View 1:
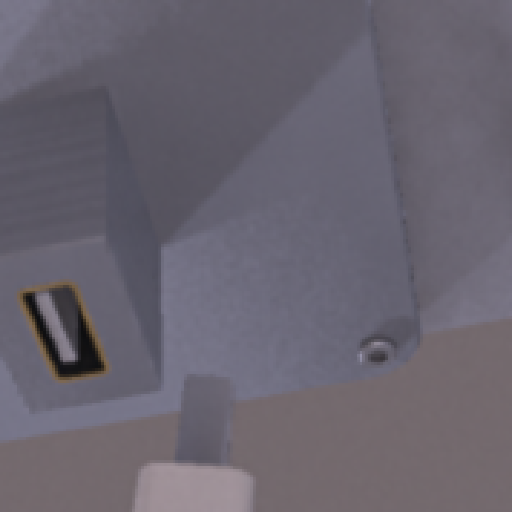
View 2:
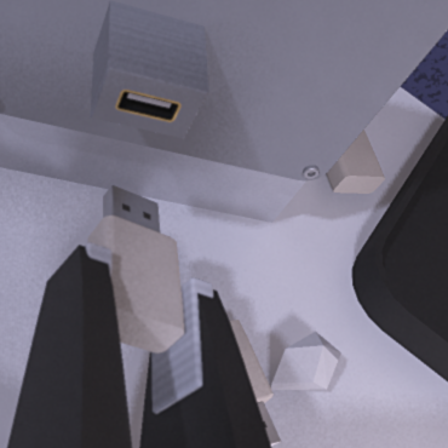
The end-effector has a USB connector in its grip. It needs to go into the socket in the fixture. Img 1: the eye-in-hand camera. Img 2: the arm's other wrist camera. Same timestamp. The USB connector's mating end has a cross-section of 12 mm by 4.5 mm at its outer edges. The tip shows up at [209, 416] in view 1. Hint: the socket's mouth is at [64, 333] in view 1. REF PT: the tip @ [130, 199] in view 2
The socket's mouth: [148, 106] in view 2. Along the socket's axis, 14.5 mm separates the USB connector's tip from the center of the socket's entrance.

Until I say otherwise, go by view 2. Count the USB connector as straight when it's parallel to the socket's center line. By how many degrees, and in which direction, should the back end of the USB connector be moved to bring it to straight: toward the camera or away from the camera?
6.8°, away from the camera

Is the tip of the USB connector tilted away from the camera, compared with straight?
Yes

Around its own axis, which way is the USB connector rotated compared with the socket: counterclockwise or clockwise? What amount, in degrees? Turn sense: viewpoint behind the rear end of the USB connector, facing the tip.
clockwise, 13.1°

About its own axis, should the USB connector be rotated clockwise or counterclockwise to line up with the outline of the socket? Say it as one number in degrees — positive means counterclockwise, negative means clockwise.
+13.1

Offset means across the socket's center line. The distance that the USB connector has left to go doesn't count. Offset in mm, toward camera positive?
-14.0 mm

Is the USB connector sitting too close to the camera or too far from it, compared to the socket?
Too far

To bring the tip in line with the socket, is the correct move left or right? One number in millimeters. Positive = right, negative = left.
+3.8

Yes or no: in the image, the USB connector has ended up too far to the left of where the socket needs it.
Yes

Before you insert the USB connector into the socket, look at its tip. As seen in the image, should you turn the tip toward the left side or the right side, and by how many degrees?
The right side, 2.3 degrees
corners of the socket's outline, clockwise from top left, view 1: [20, 293], [71, 283], [106, 370], [58, 379]
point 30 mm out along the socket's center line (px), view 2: [148, 217]
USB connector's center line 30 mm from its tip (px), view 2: [135, 307]
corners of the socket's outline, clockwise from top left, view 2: [123, 90], [179, 104], [171, 120], [116, 107]
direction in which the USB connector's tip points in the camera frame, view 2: [-0.03, -0.80, 0.60]
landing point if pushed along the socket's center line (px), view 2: [131, 150]
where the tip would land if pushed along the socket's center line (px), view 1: [205, 302]
